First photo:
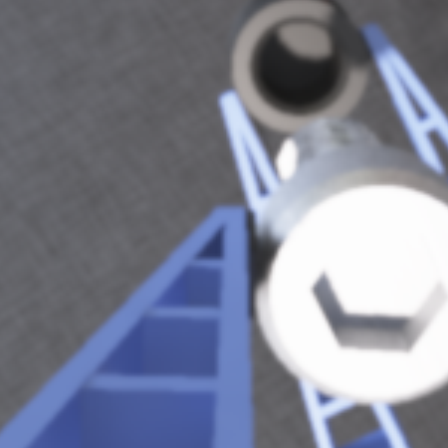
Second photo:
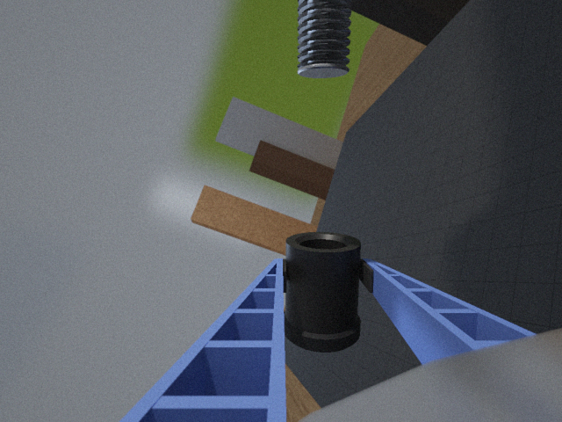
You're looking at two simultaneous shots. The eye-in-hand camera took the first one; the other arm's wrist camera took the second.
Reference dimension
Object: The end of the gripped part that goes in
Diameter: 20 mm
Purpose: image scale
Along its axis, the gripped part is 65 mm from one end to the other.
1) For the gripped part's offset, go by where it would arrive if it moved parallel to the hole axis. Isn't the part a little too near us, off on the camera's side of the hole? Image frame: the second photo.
Yes
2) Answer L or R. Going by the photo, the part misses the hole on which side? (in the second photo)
L
